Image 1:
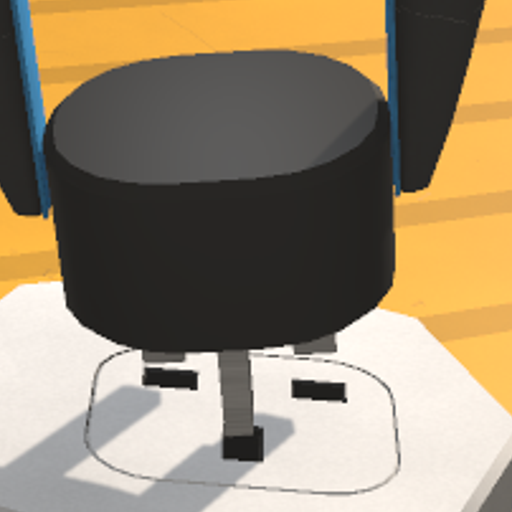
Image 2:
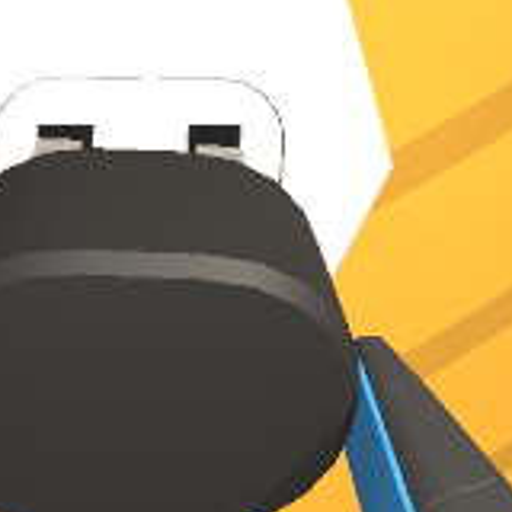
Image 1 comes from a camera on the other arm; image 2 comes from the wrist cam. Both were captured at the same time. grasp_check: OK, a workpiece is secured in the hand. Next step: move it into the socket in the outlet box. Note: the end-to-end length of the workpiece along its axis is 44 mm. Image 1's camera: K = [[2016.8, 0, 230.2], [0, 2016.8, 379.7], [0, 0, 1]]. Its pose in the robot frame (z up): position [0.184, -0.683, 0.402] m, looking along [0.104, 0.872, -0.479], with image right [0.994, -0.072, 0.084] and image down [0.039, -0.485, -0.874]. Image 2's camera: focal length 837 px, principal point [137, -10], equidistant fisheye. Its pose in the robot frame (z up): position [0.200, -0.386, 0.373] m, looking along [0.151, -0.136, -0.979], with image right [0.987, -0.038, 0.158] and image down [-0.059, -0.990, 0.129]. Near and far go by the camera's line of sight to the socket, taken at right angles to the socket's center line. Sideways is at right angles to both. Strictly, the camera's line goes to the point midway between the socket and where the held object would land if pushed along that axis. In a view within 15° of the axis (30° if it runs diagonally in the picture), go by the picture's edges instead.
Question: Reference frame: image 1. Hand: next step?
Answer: Tilt the workpiece's rear end 8.8° right and 6.7° farther from the camera, pivoting on its tip. Shift the workpiece 0.0009 m right. Then slide it straight in.
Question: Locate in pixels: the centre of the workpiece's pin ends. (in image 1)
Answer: [239, 390]
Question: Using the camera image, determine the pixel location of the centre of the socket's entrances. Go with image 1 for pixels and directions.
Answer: [243, 416]
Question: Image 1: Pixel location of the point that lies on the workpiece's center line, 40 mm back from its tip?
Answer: [217, 141]
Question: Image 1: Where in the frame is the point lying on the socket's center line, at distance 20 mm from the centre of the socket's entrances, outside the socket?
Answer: [256, 291]
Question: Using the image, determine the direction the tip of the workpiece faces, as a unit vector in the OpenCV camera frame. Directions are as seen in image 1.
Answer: [0.08, 0.82, 0.57]
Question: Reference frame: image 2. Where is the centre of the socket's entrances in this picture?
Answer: [137, 205]
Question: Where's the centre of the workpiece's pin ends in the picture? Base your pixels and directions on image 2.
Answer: [135, 214]
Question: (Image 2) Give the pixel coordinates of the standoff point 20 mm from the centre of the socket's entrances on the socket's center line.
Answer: [162, 263]
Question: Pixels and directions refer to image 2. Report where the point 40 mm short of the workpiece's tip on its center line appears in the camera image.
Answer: [132, 398]
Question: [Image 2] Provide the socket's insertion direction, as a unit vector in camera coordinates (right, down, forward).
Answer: [-0.16, -0.13, 0.98]
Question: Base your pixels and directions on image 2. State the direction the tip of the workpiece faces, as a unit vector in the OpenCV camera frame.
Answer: [0.01, -0.23, 0.97]
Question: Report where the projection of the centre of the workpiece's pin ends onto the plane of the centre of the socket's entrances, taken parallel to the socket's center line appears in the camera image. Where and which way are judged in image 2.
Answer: [131, 204]
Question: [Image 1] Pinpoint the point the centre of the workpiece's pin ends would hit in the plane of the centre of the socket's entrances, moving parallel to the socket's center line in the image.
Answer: [237, 415]
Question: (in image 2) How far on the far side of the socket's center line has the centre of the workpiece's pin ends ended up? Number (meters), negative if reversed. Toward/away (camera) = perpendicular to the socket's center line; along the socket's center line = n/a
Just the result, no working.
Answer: -0.0005
